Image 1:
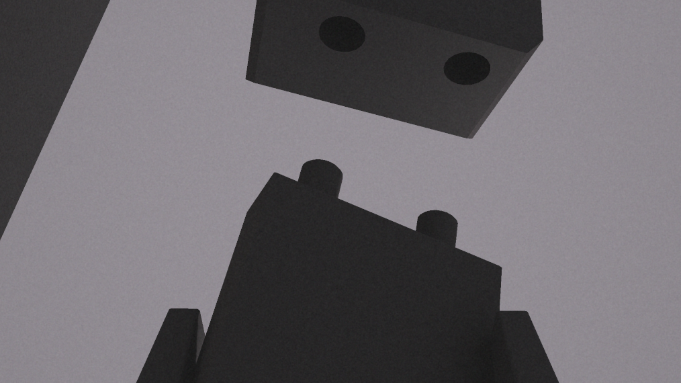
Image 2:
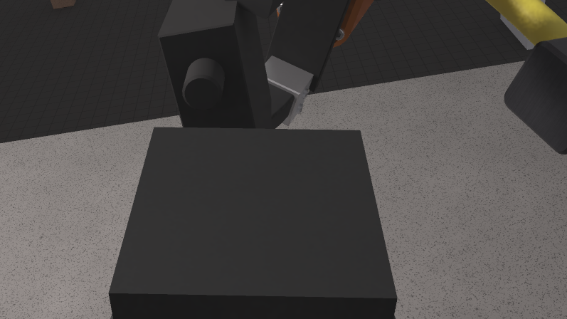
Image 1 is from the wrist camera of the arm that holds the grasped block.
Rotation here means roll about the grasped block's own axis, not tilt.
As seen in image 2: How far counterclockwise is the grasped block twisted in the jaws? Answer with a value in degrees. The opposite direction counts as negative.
+25
